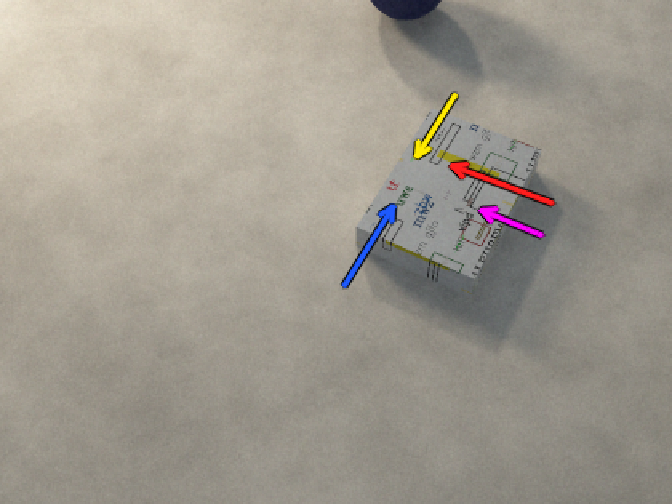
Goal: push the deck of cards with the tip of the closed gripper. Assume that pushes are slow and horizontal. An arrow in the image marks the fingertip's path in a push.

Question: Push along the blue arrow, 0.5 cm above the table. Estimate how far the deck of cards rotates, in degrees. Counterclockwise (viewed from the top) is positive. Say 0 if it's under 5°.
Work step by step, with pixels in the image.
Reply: The push goes from (344, 285) to (393, 206).
In the image, it goes mostly up.
The center of mass is at (450, 197). Projected to the push's height, it's at (449, 202).
The push's line passes left of the center of mass.
Pushing up, left of the center of mass, turns it clockwise.
Answer: -17
